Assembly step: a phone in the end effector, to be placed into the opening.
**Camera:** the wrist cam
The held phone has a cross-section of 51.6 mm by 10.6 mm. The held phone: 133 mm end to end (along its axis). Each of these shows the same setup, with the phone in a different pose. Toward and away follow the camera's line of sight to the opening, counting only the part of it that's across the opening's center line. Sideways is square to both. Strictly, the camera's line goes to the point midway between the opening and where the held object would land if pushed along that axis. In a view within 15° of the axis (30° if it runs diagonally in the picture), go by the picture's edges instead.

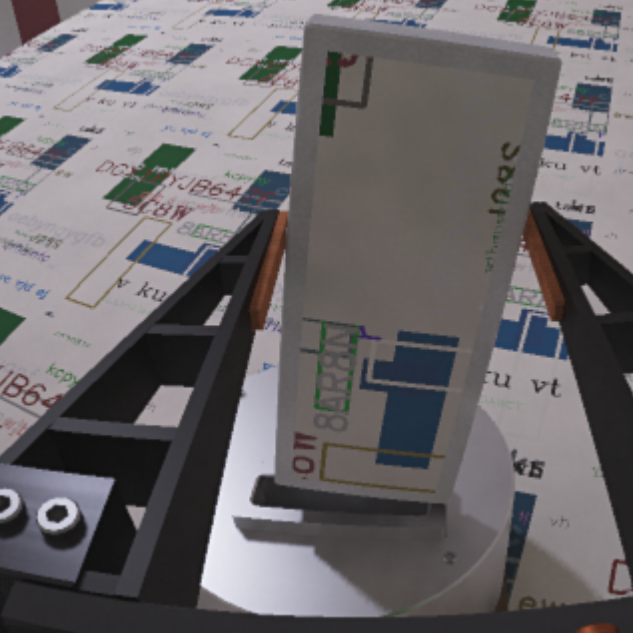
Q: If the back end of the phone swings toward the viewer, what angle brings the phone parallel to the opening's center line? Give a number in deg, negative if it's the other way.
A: -2
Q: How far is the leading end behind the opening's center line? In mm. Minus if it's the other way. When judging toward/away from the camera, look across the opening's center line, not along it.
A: -2.0
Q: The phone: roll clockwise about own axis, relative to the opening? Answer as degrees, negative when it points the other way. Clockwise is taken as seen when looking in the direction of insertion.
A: -2
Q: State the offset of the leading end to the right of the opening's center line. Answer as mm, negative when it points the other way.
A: +7.2
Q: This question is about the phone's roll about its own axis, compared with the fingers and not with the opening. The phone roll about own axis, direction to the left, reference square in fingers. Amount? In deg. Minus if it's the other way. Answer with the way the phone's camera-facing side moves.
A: +2

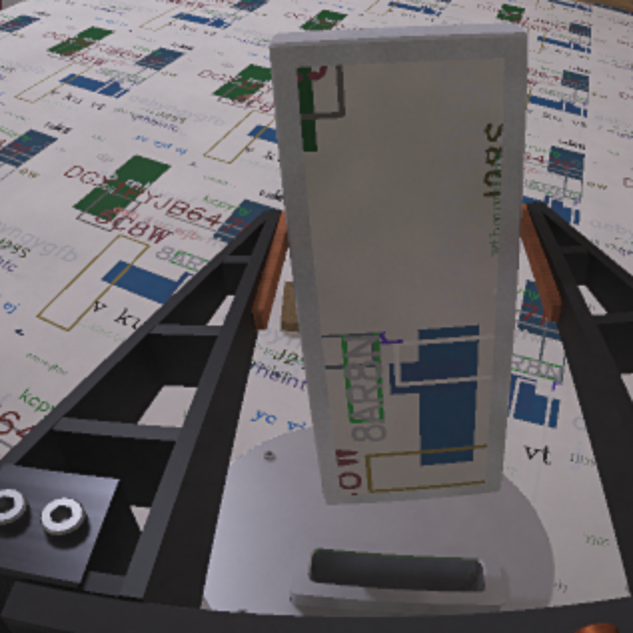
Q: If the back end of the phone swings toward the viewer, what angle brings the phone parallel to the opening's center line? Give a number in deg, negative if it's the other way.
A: -4
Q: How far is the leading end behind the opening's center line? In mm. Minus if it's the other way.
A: +12.9
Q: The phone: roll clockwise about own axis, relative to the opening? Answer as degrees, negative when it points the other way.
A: -3
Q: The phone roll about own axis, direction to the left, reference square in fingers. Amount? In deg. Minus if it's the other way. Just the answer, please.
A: -4

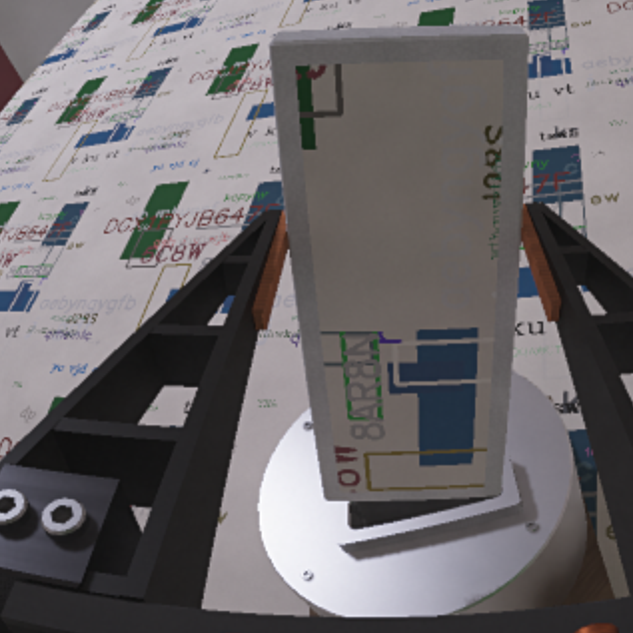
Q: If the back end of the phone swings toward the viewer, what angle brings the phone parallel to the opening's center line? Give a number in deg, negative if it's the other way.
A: +2
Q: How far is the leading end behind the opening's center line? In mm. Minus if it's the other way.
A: -16.0
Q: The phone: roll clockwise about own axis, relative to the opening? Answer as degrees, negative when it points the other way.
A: +3
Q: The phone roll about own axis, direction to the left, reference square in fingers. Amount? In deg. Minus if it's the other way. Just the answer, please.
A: 0

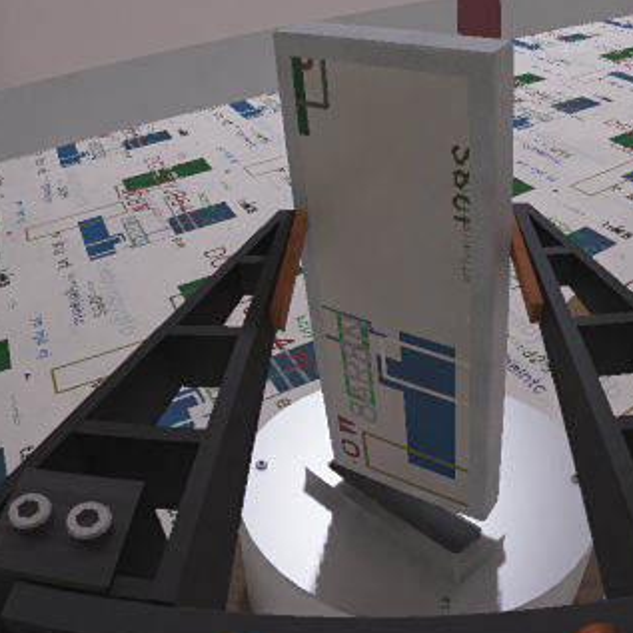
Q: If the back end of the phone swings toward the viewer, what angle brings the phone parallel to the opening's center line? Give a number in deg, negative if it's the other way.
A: -8
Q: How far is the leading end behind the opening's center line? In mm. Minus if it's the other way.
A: +0.3
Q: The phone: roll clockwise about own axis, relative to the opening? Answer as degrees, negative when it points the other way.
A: -12
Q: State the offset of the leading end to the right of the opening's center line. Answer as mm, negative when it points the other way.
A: +3.2
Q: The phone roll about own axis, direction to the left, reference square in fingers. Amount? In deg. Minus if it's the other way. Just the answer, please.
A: +31

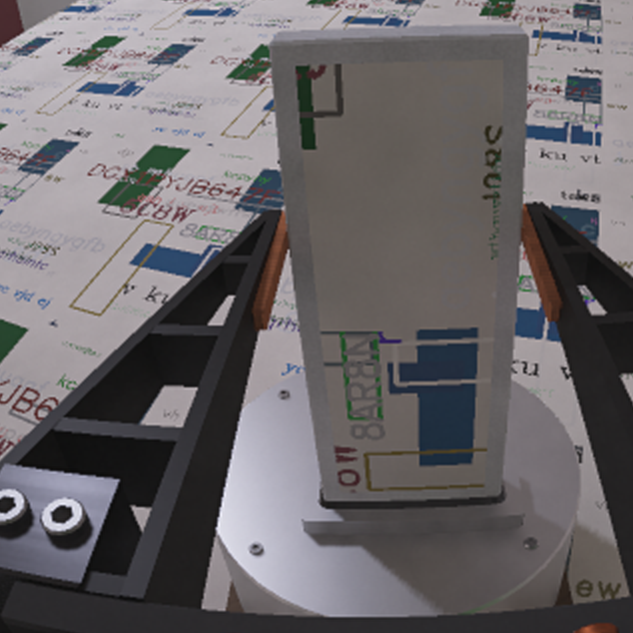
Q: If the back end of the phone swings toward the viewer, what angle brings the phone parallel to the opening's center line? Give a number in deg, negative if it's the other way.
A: 0
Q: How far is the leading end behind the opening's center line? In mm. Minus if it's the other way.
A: 0.0
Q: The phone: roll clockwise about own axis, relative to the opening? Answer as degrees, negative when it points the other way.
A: 0
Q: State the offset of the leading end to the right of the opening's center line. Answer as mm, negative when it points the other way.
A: 0.0
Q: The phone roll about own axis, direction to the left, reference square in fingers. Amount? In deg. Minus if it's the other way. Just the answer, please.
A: 0

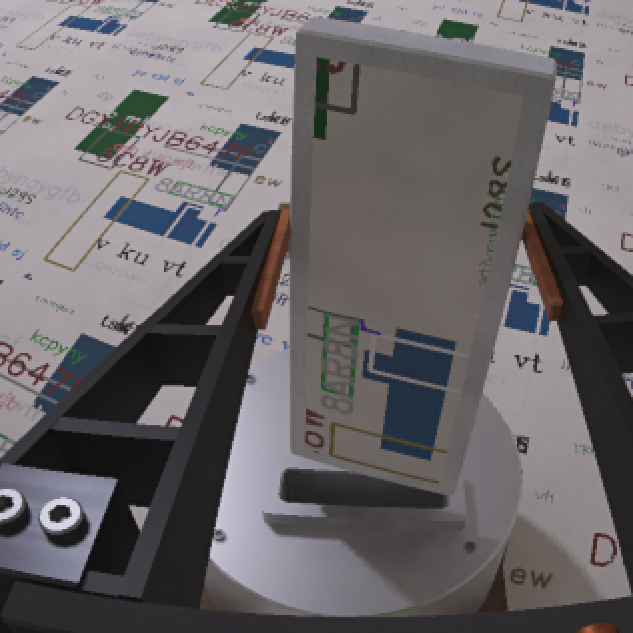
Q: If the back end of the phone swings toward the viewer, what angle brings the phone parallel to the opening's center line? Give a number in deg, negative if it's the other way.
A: 0
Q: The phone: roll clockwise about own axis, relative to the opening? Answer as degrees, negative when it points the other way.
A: +14
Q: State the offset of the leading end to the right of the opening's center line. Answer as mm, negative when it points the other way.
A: +2.6
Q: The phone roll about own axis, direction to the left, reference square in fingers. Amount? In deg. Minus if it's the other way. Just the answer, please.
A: +15

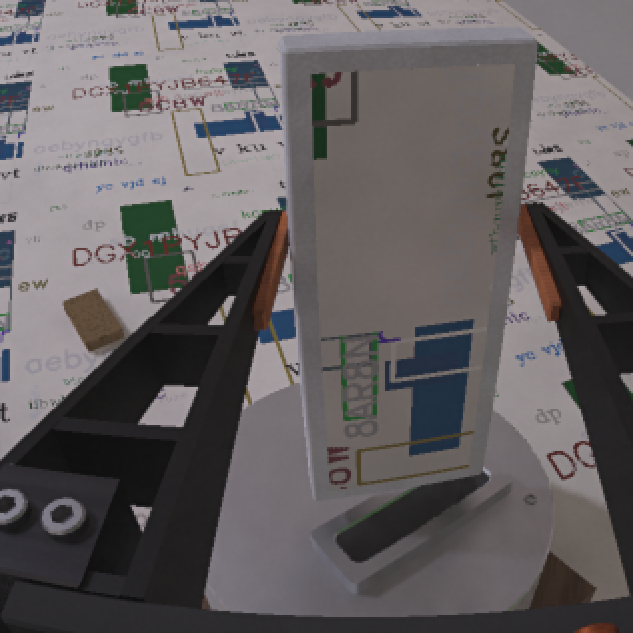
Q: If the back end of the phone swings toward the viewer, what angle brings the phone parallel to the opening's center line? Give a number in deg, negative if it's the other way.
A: 0
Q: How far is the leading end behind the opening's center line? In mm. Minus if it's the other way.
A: +3.5
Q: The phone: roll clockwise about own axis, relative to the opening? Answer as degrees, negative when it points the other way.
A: +26
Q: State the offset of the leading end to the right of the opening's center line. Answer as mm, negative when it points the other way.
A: -6.4
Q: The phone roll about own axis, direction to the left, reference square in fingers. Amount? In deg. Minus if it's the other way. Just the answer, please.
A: -12

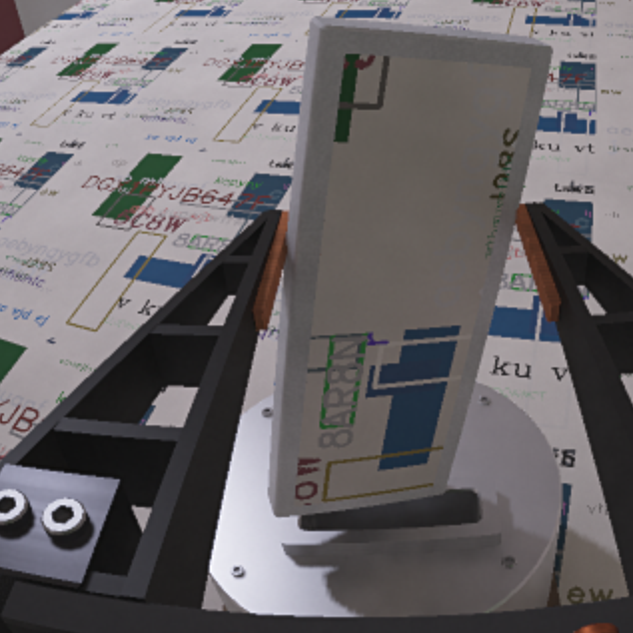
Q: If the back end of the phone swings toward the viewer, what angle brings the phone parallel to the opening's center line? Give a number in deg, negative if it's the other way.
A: +2
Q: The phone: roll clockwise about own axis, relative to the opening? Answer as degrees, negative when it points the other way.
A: -19
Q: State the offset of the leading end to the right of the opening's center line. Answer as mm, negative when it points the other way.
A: -8.3
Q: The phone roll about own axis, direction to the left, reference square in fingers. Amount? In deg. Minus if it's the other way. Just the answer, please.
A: -19
